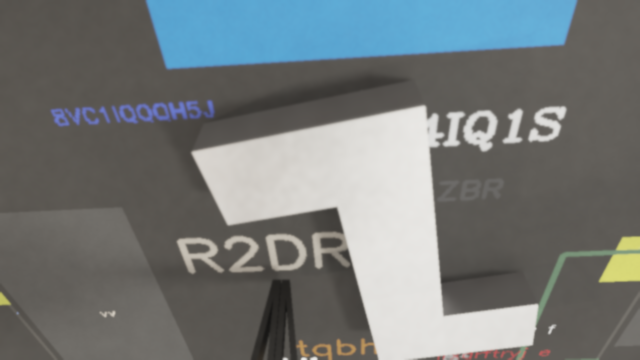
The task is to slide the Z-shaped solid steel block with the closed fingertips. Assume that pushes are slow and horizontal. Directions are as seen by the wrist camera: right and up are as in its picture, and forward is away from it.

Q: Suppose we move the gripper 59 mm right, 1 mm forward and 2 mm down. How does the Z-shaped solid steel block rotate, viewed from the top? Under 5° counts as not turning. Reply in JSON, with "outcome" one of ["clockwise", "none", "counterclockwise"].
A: {"outcome": "counterclockwise"}
